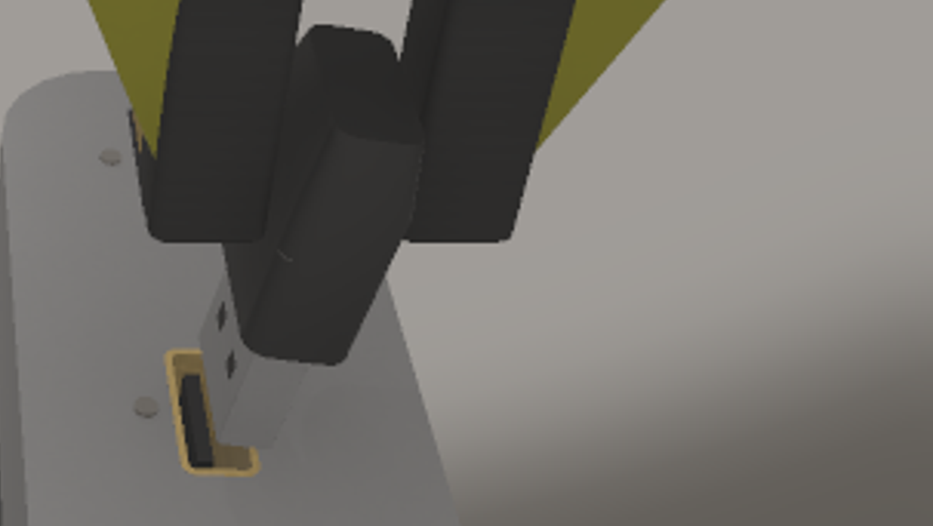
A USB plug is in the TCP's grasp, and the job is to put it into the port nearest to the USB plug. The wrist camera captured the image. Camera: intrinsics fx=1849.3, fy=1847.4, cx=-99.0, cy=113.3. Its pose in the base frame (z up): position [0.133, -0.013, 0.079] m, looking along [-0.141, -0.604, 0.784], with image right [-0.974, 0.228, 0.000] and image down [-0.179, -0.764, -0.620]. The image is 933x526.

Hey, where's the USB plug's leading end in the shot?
[233, 392]
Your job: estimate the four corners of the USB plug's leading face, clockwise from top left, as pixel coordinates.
[197, 335], [249, 342], [271, 452], [216, 445]
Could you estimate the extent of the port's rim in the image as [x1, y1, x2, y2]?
[171, 354, 253, 470]
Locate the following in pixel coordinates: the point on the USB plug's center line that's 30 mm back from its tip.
[354, 108]
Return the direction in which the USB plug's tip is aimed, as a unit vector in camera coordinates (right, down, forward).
[-0.18, 0.77, 0.62]
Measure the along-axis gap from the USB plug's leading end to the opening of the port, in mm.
2 mm
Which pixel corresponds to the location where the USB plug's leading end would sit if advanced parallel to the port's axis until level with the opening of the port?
[229, 410]
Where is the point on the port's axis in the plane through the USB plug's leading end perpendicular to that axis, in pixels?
[214, 392]
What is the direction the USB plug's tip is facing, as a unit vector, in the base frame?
[-0.05, -1.00, 0.01]
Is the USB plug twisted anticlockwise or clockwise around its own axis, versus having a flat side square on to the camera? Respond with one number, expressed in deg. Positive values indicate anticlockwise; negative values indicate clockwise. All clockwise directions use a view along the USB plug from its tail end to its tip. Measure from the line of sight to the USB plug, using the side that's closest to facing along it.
24
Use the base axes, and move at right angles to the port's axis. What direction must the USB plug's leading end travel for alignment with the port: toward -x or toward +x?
+x
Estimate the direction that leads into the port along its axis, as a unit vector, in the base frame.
[-0.19, -0.98, 0.00]
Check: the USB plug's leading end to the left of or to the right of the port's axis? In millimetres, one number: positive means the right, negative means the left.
1
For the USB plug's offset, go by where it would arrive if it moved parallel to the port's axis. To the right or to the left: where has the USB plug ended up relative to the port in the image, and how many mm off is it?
To the right, 1 mm
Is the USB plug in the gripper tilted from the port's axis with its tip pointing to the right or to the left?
left
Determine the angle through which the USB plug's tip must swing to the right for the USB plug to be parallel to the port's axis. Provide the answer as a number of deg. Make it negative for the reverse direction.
8
